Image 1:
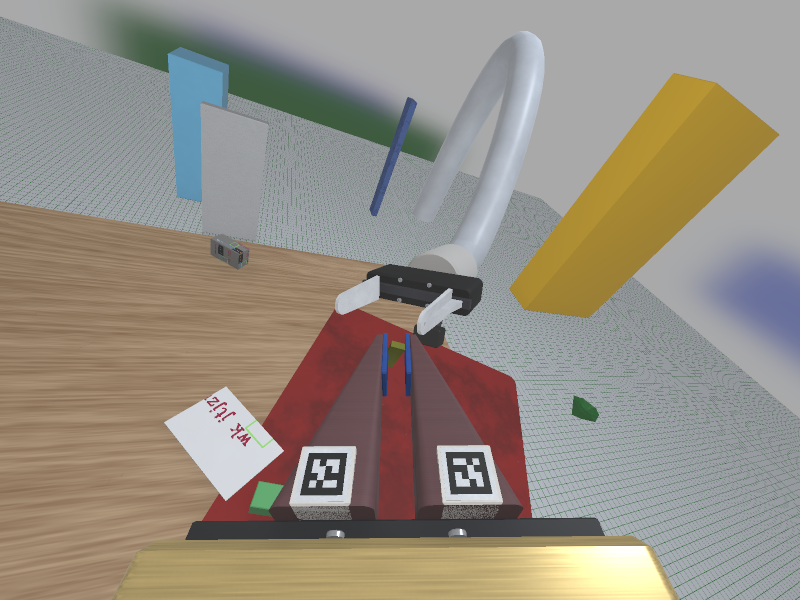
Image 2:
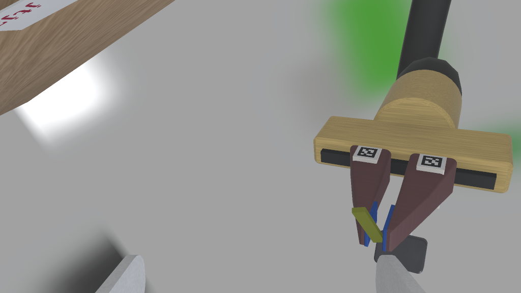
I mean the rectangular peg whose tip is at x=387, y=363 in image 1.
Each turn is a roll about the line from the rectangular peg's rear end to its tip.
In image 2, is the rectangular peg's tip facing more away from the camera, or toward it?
toward
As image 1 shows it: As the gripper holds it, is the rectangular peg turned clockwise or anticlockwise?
clockwise
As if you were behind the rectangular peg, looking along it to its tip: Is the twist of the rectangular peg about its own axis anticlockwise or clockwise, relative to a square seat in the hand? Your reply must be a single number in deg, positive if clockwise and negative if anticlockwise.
13
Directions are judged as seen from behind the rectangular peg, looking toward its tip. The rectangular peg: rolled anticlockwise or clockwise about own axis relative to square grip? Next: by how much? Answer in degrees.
clockwise, 13°
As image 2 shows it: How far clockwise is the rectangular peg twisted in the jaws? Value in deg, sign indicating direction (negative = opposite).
-13
